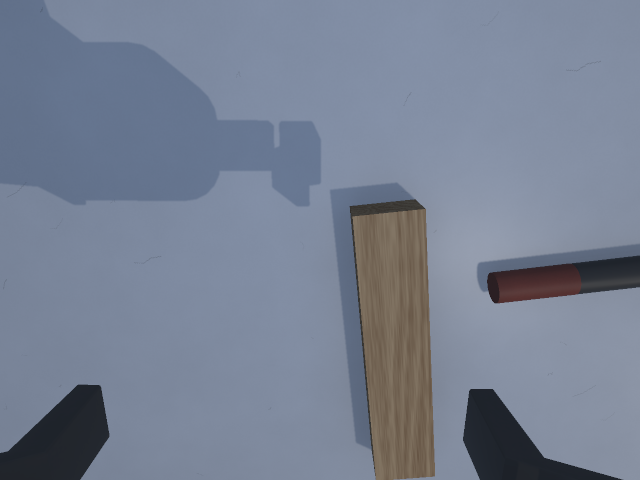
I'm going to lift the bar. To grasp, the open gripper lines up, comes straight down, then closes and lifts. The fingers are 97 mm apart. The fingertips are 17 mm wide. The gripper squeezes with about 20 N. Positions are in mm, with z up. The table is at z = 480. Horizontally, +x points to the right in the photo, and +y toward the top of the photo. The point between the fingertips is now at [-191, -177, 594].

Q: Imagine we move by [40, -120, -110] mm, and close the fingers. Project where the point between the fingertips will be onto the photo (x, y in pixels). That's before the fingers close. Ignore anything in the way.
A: [371, 453]

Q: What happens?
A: It's held firmly, and lifts cleanly.

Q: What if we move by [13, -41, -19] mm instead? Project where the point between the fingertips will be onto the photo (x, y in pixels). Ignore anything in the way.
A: [331, 476]

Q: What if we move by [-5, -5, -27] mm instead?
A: [278, 370]

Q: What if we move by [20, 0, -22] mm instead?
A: [354, 367]

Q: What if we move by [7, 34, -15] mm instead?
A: [311, 275]

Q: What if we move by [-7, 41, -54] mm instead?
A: [277, 217]

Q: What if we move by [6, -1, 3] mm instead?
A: [307, 425]

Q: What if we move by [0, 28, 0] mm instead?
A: [282, 318]
